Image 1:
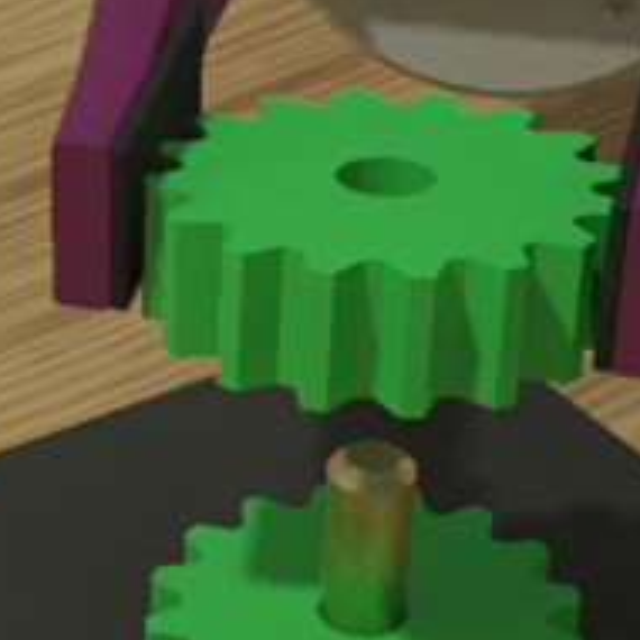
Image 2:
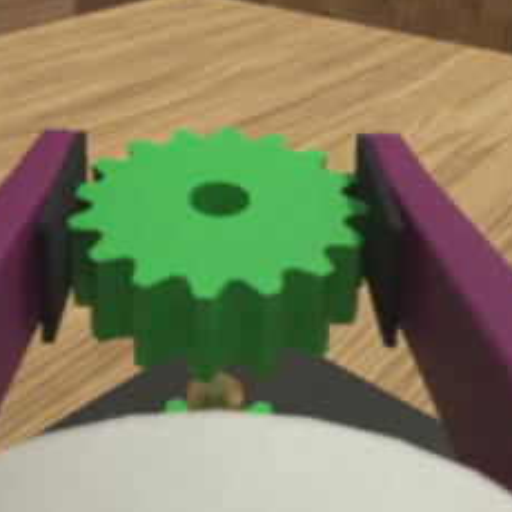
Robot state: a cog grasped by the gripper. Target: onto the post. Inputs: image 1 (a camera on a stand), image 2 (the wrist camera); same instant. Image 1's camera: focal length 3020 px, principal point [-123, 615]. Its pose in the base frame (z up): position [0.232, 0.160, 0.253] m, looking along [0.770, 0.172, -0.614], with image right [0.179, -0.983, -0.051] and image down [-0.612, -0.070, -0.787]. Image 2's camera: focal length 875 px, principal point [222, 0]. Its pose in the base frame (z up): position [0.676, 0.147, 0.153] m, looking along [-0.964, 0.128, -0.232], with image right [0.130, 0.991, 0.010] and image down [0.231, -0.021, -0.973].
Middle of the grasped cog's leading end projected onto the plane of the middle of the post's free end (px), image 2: [216, 376]
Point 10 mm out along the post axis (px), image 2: [215, 337]
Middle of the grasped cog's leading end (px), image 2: [217, 273]
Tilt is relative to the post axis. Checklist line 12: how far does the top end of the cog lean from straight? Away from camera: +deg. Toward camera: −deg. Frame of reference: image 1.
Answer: 7°
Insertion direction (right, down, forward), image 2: [-0.01, 0.97, 0.23]
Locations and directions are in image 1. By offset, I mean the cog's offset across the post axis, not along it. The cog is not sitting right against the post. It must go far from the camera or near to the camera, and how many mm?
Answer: Far from the camera, by 2 mm.
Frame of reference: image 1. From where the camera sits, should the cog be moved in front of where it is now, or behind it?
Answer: behind
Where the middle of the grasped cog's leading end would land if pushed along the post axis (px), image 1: [367, 465]
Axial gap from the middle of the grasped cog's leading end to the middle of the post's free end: 22 mm
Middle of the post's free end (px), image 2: [215, 384]
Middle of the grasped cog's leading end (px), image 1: [376, 309]
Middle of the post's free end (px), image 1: [372, 455]
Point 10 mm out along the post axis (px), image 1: [376, 386]
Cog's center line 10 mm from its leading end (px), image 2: [218, 228]
